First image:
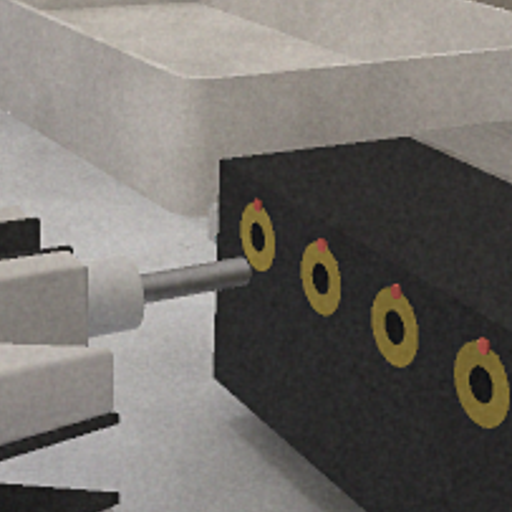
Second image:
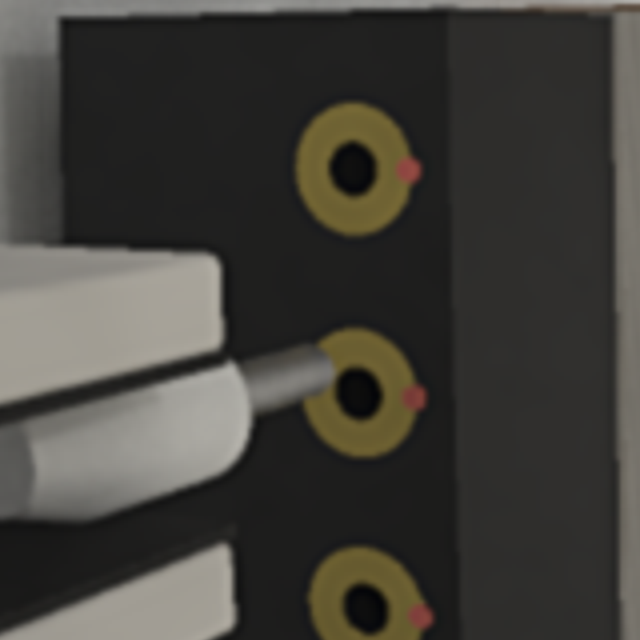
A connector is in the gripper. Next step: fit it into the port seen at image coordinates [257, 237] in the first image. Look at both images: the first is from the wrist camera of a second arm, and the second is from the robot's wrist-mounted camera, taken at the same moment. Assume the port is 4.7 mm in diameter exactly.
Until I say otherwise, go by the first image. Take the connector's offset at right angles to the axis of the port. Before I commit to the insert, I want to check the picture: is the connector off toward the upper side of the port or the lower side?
It's off toward the lower side in the picture.
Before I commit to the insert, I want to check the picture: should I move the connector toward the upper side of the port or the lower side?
Move it toward the upper side in the picture.
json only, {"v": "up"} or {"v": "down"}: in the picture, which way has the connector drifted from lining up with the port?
{"v": "down"}
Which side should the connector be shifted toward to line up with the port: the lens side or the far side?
the far side
